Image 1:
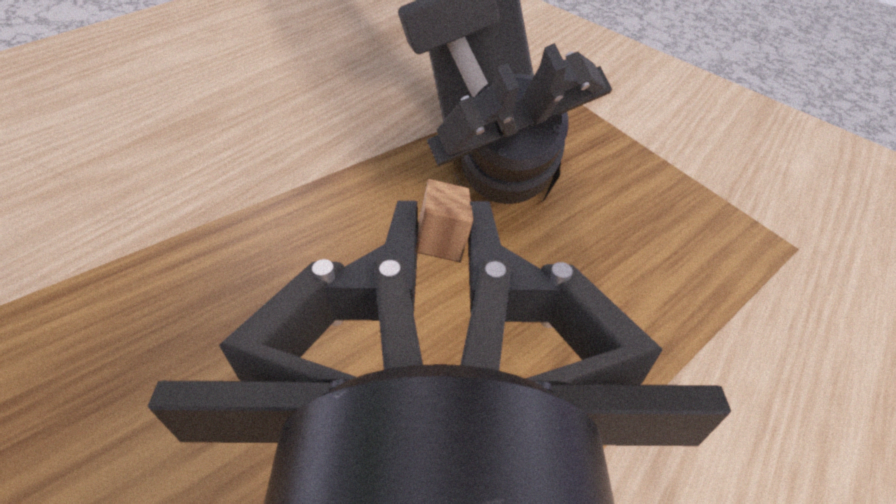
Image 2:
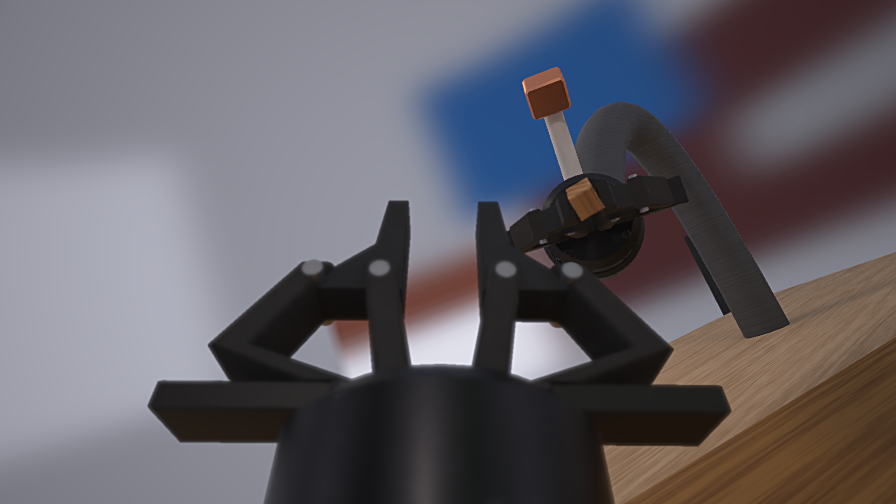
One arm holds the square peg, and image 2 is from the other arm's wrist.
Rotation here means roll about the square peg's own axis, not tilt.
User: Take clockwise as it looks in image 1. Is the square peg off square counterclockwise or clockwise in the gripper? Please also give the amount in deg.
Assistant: Clockwise, 13.1°

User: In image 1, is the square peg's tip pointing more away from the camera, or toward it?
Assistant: Away

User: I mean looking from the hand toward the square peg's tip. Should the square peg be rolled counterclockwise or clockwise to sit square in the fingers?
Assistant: Counterclockwise
